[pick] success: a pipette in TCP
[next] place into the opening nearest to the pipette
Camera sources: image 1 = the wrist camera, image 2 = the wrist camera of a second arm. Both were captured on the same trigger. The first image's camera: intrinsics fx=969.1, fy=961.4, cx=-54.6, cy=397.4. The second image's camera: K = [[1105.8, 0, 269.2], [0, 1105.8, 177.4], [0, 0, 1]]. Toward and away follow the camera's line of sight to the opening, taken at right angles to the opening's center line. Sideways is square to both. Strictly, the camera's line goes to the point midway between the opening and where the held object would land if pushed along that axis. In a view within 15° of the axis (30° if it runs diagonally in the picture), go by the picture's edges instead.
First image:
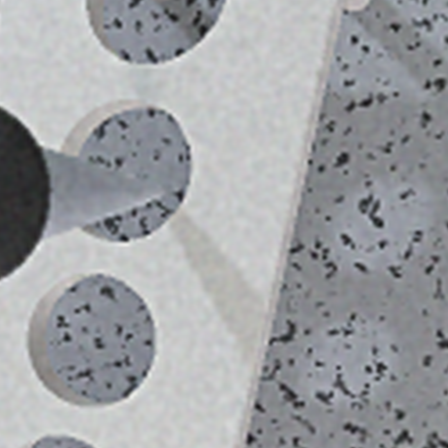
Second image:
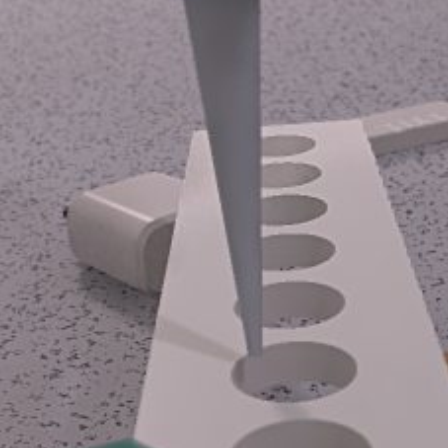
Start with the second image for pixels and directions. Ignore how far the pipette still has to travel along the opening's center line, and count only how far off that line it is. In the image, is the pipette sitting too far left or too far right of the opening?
Left
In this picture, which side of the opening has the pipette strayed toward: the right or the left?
It has strayed toward the left.
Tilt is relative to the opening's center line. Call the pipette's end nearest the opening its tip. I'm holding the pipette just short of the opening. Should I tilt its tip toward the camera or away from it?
Away from the camera.
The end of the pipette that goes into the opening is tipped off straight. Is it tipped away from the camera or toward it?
toward
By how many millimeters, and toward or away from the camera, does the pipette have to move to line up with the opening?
2.2 mm toward the camera.
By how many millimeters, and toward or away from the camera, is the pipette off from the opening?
2.2 mm away from the camera.
